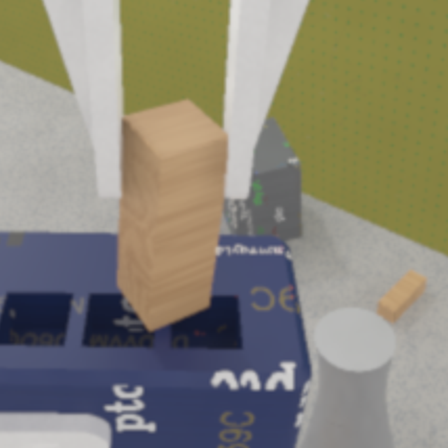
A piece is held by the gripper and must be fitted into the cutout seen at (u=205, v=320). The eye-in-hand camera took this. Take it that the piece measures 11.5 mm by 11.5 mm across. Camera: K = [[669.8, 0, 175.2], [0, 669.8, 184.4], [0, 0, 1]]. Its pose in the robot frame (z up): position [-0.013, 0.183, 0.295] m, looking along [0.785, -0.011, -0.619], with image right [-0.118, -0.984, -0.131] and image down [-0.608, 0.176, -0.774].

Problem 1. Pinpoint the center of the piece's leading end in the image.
(162, 297)
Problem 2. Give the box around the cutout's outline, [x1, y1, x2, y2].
[170, 294, 243, 349]
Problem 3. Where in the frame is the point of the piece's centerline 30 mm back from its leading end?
(173, 154)
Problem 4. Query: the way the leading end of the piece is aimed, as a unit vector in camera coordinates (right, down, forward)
[-0.07, 0.79, 0.61]
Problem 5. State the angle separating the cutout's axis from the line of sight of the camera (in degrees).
41.0°
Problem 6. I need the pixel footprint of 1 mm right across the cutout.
6.0
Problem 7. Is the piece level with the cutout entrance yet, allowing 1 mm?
Yes
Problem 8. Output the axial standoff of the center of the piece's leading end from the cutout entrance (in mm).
0.6 mm
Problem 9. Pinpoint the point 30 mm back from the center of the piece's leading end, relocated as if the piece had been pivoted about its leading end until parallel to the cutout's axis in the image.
(162, 154)
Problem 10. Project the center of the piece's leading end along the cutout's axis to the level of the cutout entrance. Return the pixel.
(162, 299)
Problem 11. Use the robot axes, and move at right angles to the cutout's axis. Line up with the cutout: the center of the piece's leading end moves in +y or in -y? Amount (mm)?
-y, 6.7 mm
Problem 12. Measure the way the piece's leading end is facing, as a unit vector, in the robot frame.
[0.01, 0.20, -0.98]
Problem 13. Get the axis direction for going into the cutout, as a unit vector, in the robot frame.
[0.00, 0.15, -0.99]
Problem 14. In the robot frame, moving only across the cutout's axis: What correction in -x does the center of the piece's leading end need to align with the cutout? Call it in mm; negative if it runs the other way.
5.6
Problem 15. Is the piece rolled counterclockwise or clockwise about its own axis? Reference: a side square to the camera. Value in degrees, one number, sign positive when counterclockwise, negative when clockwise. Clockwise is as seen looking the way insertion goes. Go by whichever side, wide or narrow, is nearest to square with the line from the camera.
33.9
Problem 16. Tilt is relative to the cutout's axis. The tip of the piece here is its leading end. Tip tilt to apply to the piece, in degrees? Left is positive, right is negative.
-3.1°
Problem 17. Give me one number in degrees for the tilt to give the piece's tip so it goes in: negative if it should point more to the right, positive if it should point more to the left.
-3.1°
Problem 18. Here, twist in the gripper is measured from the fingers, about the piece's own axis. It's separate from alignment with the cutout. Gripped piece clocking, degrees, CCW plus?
+30.8°
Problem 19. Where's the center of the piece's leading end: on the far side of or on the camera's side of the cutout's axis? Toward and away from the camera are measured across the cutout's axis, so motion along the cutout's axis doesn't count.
Far side
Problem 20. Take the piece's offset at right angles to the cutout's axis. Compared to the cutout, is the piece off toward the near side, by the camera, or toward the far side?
Toward the far side, 4.5 mm.
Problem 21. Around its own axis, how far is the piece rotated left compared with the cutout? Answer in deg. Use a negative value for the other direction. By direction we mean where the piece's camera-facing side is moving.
-32.0
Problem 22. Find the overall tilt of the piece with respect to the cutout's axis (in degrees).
3.1°
